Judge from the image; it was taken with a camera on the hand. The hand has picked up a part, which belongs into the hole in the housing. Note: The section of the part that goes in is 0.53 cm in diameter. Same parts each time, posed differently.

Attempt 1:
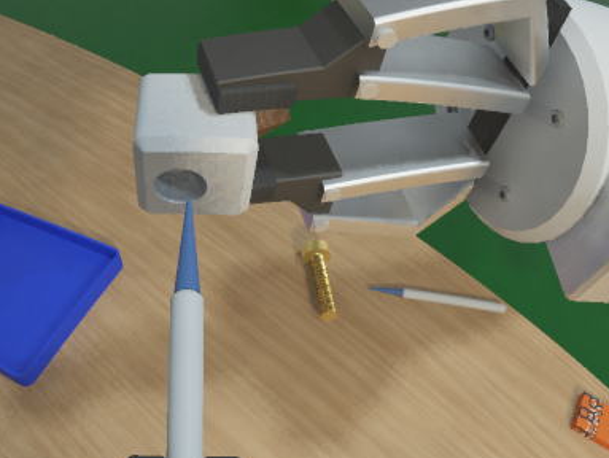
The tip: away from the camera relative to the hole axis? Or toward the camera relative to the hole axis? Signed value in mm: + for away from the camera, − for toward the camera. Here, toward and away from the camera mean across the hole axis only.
-4.2
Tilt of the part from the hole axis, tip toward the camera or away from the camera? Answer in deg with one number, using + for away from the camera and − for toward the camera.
-2.8
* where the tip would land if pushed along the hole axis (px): (189, 175)

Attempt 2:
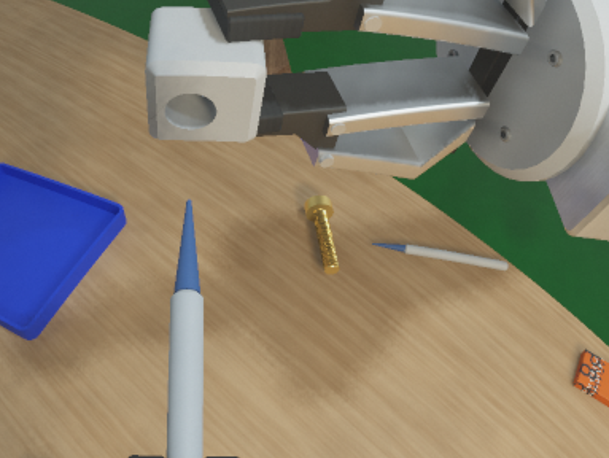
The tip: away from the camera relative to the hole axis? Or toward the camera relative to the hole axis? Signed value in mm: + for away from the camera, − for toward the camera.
2.6
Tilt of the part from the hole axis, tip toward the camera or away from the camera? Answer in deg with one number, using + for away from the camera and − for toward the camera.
0.0
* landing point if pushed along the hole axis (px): (190, 119)

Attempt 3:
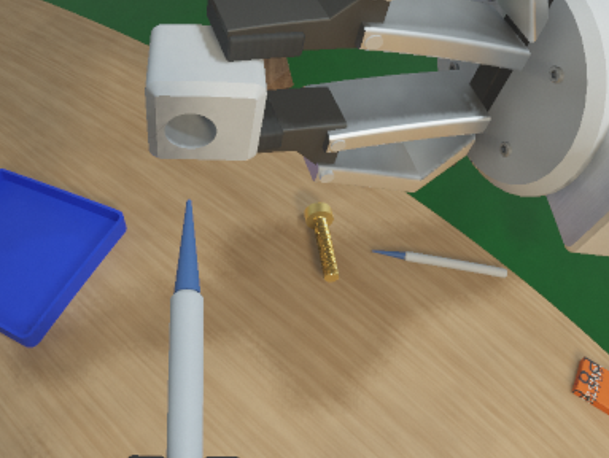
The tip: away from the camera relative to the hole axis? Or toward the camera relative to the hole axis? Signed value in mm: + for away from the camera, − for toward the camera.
0.0
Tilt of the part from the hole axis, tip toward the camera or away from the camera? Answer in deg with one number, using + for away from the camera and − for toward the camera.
0.0
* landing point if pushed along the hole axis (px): (190, 131)

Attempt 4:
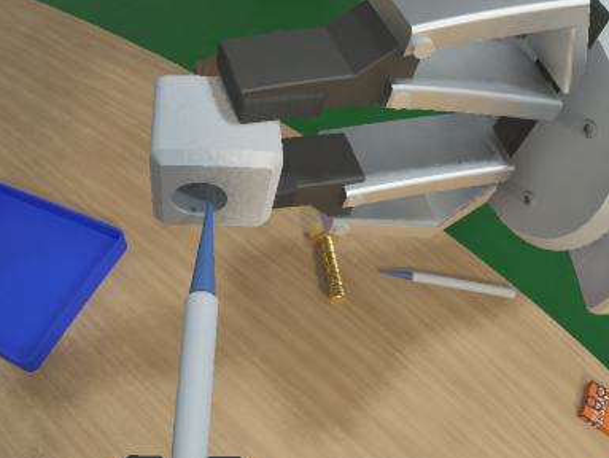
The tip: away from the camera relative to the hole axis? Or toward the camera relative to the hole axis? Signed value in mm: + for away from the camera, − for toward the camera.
0.9
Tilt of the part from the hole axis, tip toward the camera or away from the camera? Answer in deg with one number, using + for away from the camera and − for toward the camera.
1.9
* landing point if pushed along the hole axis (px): (209, 201)

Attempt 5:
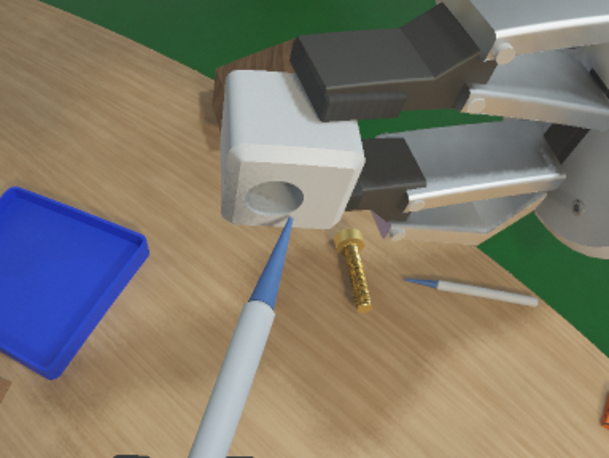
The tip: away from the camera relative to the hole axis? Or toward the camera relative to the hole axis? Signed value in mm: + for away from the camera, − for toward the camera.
5.8
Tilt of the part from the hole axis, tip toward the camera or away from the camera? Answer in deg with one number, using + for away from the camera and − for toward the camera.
4.2
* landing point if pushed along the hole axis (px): (290, 214)

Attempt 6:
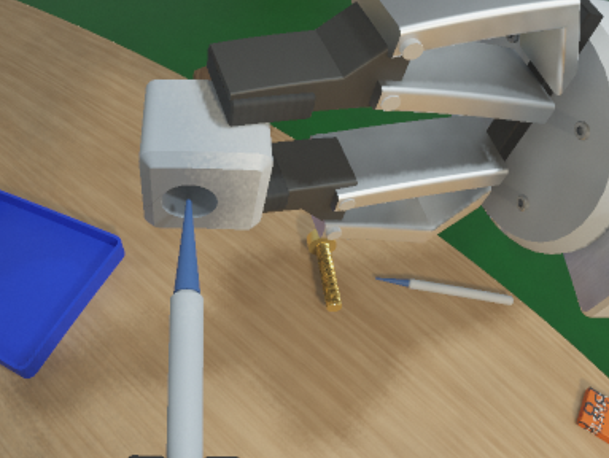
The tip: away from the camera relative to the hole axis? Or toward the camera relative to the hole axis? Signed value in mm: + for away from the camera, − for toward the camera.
-0.7
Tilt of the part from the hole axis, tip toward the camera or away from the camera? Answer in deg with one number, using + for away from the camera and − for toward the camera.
0.0
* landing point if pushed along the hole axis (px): (188, 200)

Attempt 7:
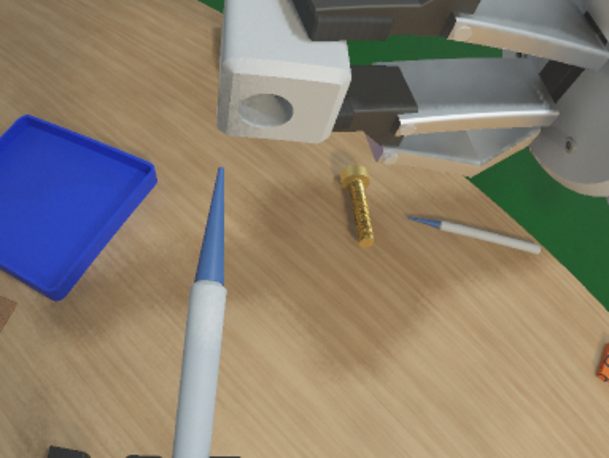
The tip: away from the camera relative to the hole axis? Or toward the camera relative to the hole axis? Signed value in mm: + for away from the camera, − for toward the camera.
-8.9
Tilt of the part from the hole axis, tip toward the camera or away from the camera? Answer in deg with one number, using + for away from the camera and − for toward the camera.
-8.3
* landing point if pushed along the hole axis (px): (224, 83)

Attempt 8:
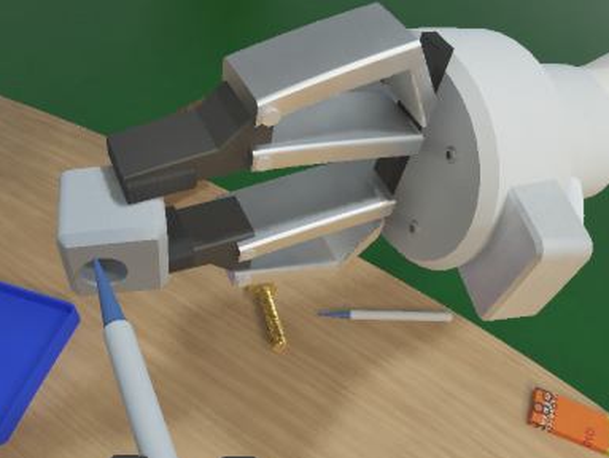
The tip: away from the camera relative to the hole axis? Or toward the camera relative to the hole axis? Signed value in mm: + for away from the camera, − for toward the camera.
-9.0
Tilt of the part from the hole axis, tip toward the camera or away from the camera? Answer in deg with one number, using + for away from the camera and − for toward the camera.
12.0
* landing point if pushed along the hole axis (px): (95, 251)
